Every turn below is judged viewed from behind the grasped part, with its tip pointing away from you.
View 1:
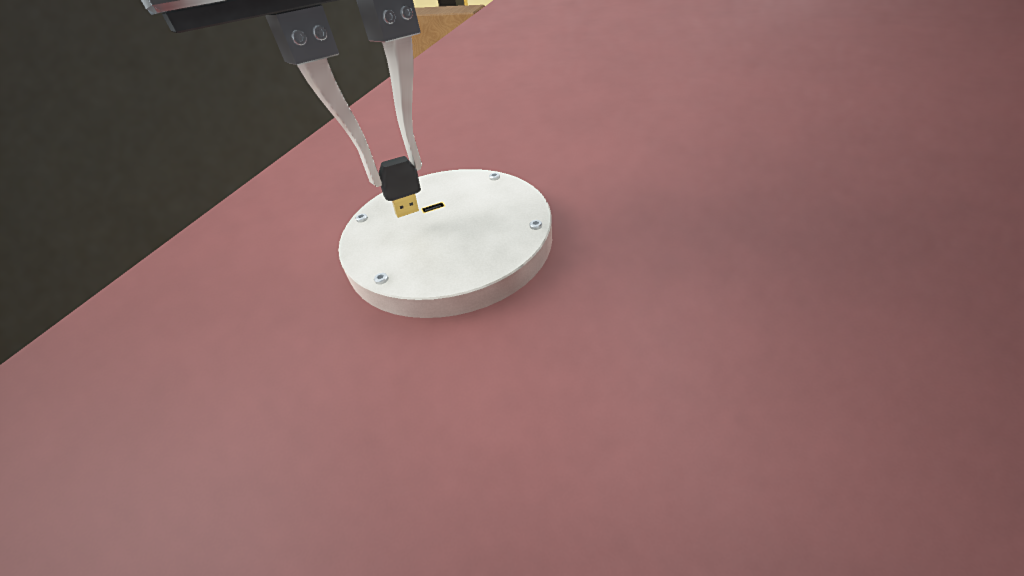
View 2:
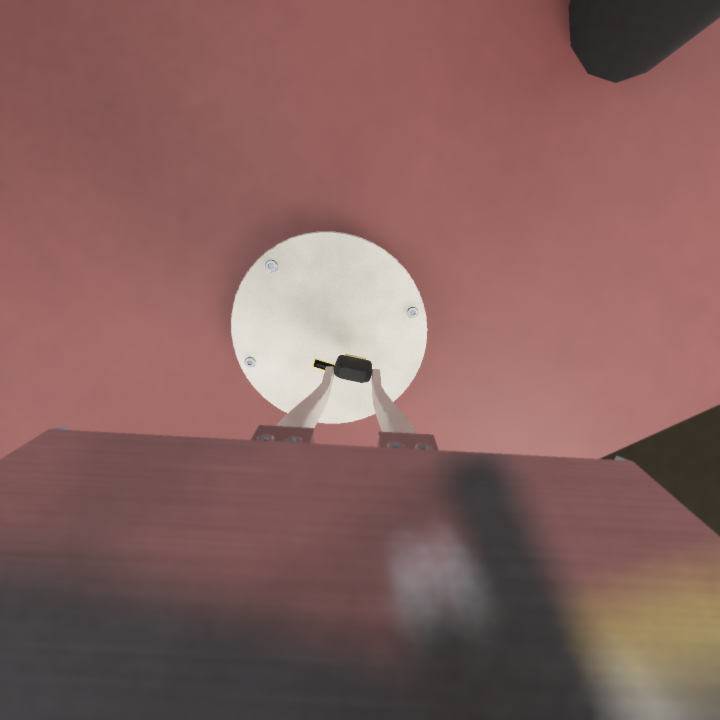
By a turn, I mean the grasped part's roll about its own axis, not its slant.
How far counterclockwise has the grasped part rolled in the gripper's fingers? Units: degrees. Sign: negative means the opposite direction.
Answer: -9

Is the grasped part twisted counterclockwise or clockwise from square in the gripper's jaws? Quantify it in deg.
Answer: 9° clockwise
